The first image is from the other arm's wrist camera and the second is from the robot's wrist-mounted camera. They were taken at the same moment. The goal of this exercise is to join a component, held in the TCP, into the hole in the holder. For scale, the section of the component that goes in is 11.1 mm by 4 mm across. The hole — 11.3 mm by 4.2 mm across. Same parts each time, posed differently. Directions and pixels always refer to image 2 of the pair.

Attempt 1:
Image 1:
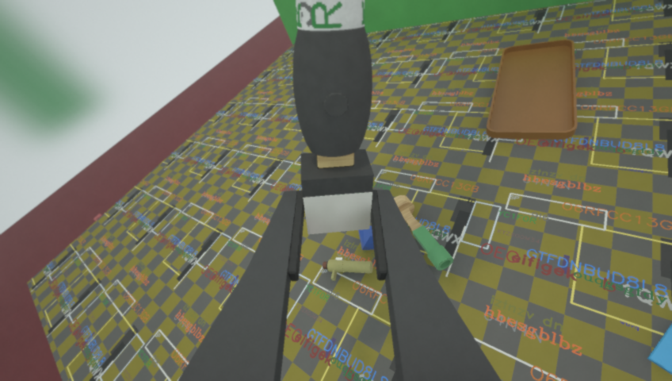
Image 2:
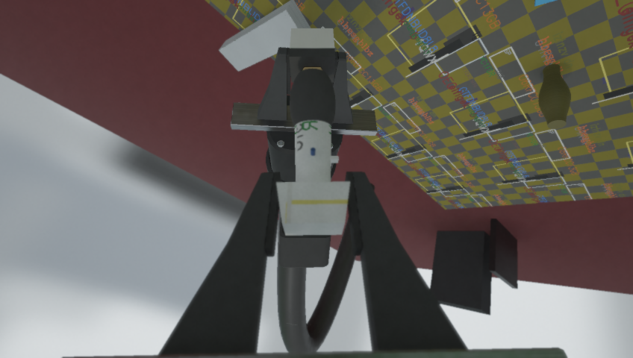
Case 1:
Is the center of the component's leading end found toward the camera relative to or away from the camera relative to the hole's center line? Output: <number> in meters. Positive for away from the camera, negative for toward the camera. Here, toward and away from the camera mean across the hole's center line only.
0.0000

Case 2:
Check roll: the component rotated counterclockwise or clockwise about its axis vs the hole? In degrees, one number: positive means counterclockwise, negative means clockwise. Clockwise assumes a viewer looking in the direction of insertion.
0

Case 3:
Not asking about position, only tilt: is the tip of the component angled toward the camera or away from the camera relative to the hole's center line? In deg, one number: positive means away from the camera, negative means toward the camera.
0

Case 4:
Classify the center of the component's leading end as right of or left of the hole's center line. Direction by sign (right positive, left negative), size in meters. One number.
0.0000

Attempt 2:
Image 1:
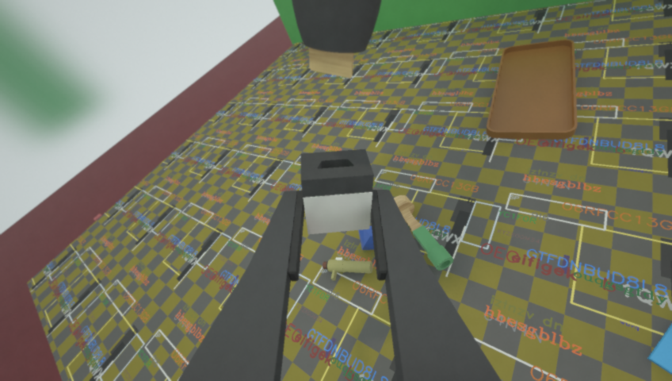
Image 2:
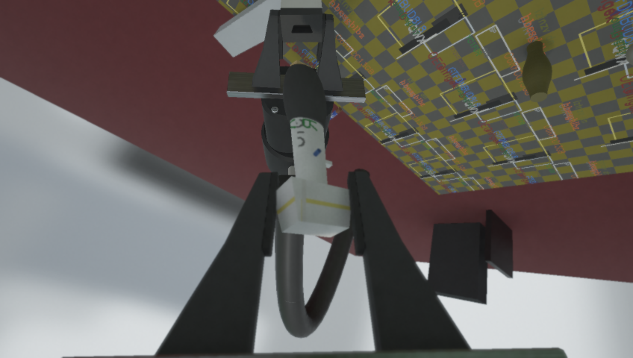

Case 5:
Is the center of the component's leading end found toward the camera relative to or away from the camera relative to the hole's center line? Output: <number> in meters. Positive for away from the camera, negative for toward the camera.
0.0021

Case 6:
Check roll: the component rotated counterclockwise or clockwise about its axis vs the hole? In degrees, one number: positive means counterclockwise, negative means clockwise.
-32

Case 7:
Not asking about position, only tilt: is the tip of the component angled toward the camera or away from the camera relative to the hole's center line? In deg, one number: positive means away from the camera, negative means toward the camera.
-1

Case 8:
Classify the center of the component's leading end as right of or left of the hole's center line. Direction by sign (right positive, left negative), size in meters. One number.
0.0001

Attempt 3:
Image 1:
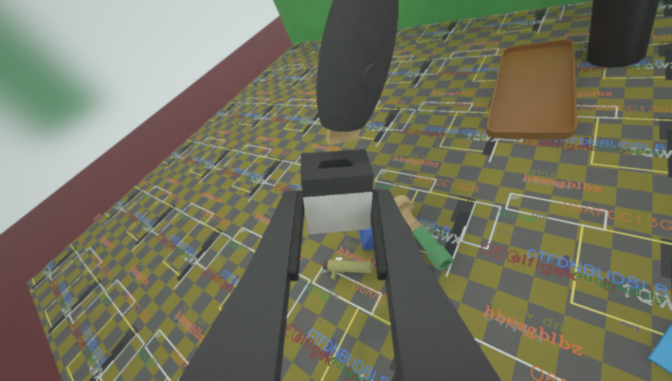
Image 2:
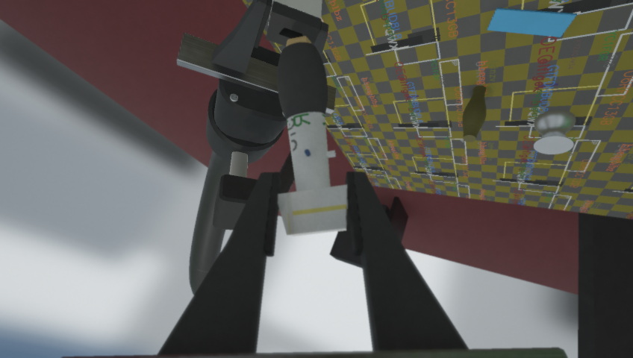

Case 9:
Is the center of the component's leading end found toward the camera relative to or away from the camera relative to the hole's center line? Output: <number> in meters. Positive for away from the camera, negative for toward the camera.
-0.0029

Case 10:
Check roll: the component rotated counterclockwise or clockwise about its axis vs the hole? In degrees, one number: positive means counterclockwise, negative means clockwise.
28

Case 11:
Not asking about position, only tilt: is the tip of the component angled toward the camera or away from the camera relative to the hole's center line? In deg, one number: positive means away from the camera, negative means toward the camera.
-4

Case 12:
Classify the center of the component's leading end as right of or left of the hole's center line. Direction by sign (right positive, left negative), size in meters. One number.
0.0026

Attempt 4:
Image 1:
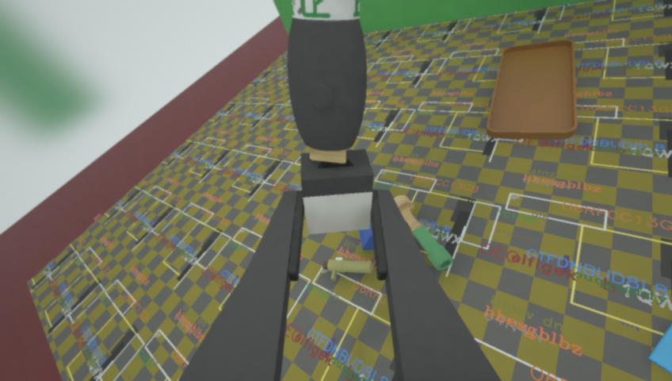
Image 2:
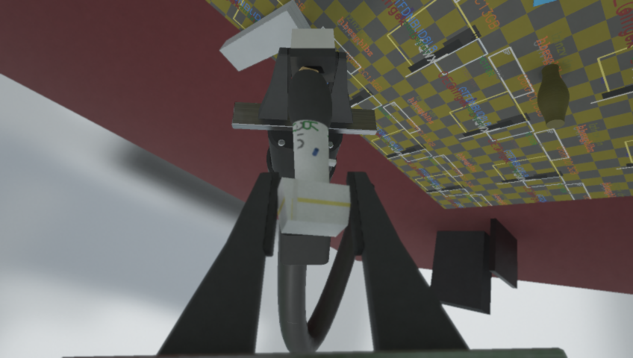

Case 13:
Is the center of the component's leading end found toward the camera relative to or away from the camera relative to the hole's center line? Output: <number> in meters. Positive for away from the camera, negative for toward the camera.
-0.0003

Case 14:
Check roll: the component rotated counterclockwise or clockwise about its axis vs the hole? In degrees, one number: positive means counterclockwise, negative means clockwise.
-16

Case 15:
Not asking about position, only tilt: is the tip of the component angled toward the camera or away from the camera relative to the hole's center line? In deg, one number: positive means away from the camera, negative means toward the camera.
1

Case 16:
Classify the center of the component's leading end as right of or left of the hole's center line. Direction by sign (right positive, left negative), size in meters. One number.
-0.0019

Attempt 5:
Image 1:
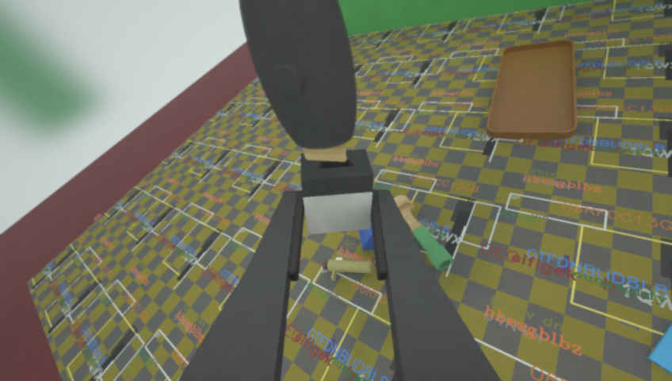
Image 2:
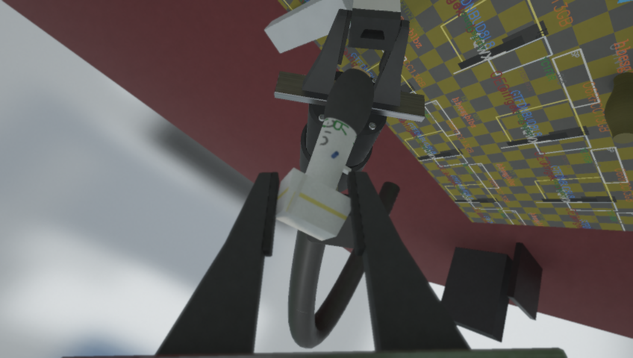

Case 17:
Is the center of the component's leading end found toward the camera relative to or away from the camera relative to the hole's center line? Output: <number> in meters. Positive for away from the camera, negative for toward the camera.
0.0119

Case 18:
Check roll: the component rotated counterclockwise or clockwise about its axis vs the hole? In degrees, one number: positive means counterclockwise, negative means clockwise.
-25

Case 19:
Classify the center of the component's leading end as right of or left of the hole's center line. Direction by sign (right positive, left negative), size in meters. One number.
-0.0041

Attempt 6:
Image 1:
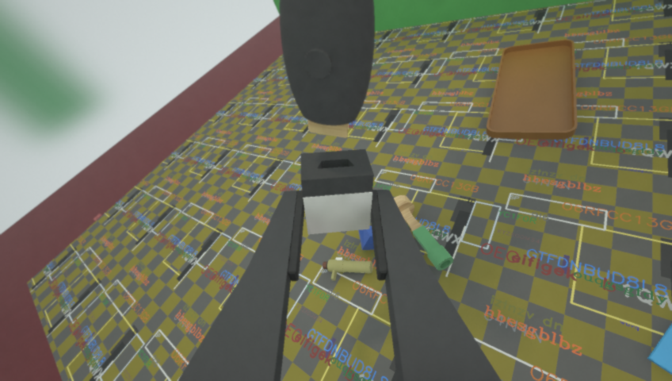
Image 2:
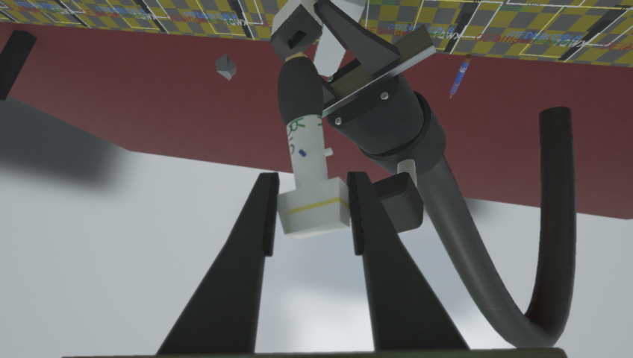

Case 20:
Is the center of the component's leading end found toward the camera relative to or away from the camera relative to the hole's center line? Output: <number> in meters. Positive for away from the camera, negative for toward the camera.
0.0019

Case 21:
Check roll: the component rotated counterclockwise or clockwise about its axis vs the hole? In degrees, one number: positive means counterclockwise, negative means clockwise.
-20

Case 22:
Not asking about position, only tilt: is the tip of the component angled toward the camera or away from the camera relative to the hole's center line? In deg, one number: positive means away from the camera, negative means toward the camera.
-6
